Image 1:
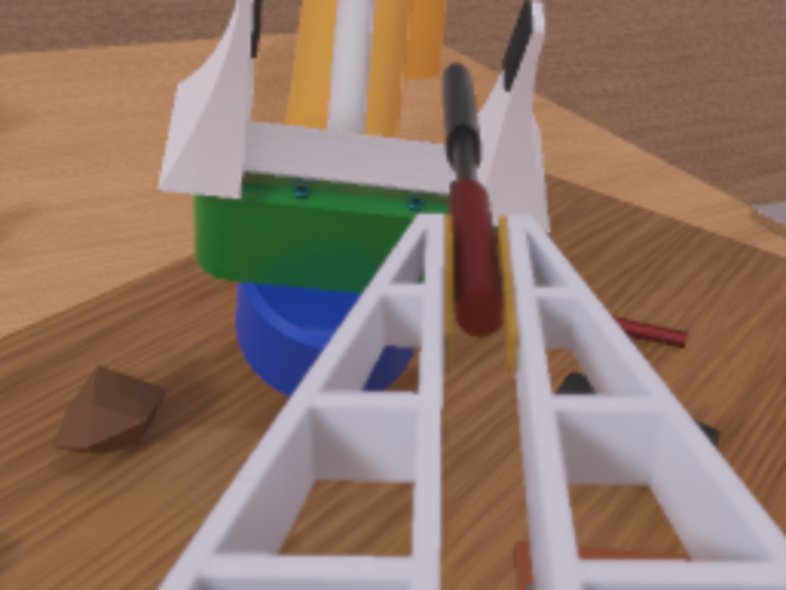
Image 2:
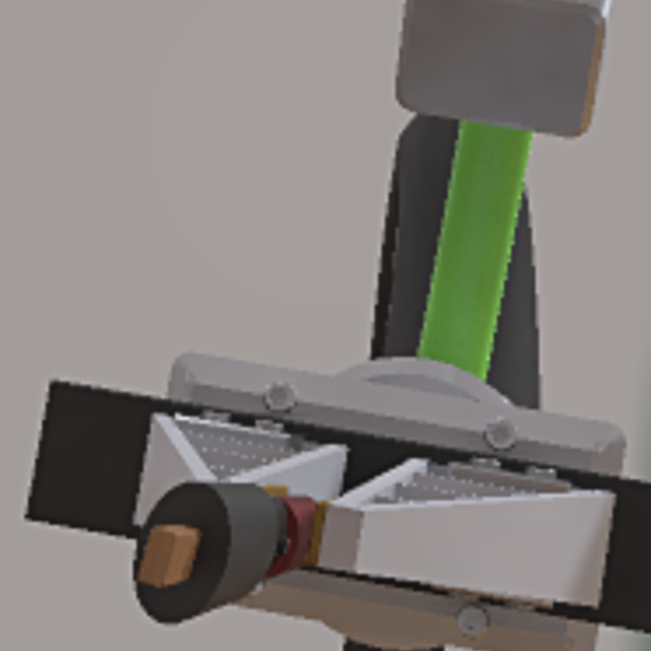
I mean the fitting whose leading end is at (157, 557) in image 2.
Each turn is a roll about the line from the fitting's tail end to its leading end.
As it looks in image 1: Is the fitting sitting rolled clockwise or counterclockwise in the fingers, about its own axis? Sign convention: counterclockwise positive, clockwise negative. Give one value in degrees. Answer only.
6.5
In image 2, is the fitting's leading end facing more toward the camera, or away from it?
toward
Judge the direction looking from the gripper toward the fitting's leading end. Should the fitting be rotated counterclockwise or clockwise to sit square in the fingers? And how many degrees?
6.5° clockwise
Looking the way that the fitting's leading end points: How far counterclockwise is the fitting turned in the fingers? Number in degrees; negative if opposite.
6.5
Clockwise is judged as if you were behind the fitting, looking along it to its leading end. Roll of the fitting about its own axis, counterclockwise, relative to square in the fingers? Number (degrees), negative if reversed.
6.5
